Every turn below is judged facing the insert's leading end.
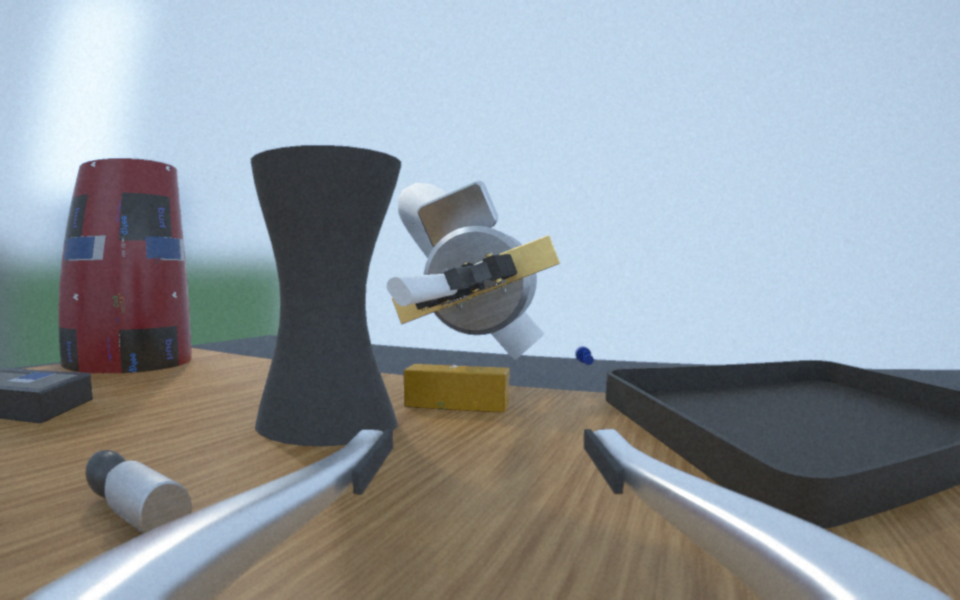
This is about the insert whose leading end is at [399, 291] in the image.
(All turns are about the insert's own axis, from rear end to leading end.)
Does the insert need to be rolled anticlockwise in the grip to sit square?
no
